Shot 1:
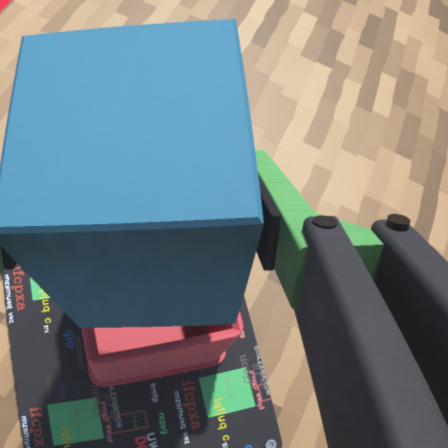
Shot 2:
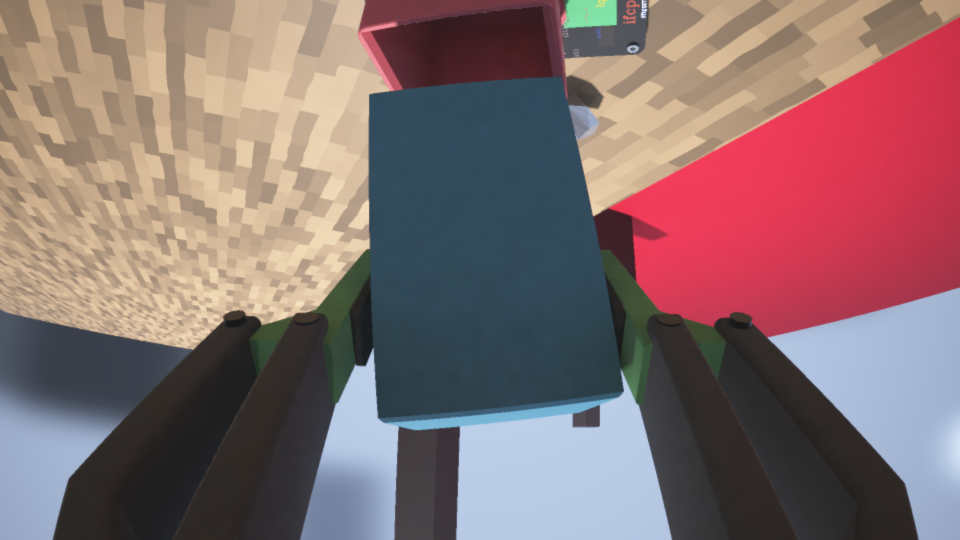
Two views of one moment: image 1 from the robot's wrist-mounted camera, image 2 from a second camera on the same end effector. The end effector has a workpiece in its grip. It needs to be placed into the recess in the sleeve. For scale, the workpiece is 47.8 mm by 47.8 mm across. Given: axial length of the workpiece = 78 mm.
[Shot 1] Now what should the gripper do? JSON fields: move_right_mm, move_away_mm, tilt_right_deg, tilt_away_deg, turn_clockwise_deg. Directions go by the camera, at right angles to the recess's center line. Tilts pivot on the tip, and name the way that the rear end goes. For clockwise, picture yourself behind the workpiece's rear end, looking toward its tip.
{"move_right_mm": -0.3, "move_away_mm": 0.0, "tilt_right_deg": 7, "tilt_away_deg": 2, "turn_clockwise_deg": -11}
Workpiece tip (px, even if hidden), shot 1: (156, 254)
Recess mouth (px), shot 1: (152, 276)
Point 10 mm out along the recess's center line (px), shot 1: (153, 266)
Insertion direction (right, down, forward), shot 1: [-0.01, 0.51, 0.86]
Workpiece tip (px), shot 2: (468, 134)
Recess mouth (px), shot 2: (472, 76)
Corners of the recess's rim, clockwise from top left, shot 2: (369, 36), (542, 11), (558, 114), (420, 126)
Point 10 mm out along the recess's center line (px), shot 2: (471, 101)
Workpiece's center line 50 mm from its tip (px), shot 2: (487, 303)
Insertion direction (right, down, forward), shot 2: [0.03, -0.95, 0.31]
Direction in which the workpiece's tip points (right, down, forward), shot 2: [-0.10, -0.94, 0.33]
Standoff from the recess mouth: 22 mm
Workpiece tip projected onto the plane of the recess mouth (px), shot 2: (471, 76)
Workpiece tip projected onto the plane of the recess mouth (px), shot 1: (153, 276)
